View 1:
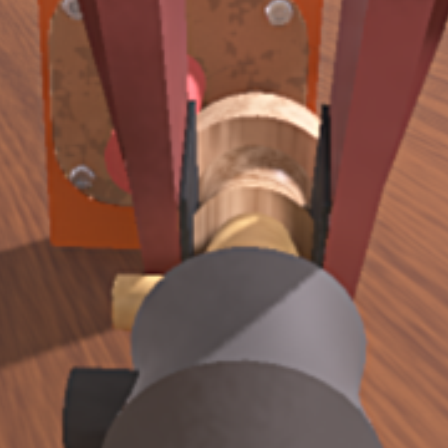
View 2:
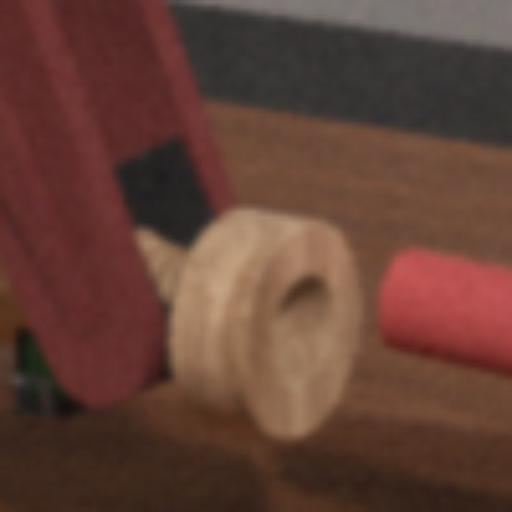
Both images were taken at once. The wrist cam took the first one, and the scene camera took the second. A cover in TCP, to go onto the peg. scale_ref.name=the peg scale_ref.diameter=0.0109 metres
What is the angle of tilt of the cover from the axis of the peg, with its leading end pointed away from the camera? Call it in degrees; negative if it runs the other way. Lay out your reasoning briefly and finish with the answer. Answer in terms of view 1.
If it were straight, the cover would be seen about 19° from end-on
It's seen about 22° from end-on
Its tail end leans 22 - 19 = 3° further from the camera, so its leading end points nearer to the camera
Answer: -3
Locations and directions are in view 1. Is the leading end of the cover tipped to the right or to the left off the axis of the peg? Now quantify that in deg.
1° left
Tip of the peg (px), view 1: [144, 159]
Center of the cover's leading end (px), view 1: [255, 176]
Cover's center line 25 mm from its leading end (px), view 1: [251, 262]
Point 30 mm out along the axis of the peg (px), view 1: [110, 248]
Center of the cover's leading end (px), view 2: [304, 331]
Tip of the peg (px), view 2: [404, 299]
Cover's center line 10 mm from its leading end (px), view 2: [223, 316]
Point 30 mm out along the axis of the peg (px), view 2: [172, 247]
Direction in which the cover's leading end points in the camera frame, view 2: [0.81, 0.08, -0.58]
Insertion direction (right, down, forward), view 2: [0.81, 0.12, -0.57]
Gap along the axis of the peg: 3.0 mm
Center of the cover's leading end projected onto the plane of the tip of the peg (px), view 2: [329, 336]
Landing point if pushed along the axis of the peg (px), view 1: [255, 168]
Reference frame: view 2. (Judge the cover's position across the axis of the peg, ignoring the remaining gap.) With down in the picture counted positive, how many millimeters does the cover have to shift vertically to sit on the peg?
-5.5 mm
